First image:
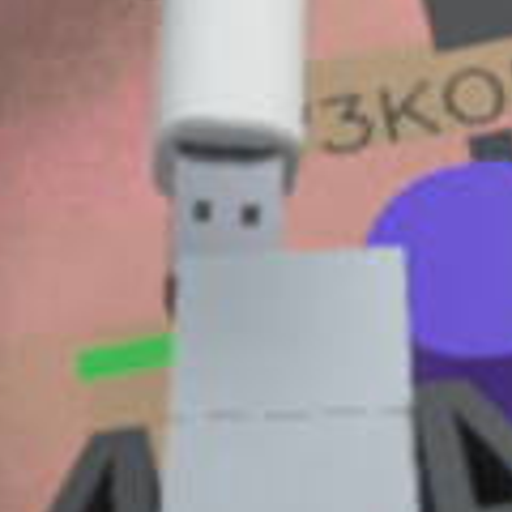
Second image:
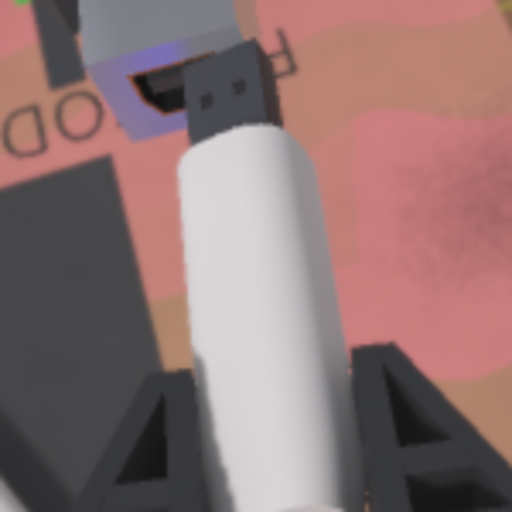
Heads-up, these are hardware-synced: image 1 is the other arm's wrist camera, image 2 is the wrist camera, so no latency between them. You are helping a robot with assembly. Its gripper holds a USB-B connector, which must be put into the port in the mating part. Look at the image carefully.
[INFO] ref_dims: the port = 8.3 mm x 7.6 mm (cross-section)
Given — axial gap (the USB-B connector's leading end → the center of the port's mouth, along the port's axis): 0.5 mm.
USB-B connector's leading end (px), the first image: x=219, y=307
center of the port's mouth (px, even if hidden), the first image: x=297, y=316
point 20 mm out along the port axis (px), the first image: x=298, y=113
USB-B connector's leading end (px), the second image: x=234, y=72
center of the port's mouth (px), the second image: x=182, y=86
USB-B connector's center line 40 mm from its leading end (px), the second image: x=281, y=443
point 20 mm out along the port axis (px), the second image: x=206, y=262
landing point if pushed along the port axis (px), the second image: x=234, y=67
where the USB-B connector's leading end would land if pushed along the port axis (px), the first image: x=218, y=313
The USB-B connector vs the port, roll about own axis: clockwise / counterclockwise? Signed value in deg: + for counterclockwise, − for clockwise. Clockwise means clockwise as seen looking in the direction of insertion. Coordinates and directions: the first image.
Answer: 11
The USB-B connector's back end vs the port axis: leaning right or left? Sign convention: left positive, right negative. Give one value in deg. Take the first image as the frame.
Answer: 0
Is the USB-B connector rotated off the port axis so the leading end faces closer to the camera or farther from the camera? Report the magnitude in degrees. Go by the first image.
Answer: farther, 7°
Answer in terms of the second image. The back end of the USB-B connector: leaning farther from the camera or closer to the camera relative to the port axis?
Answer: closer
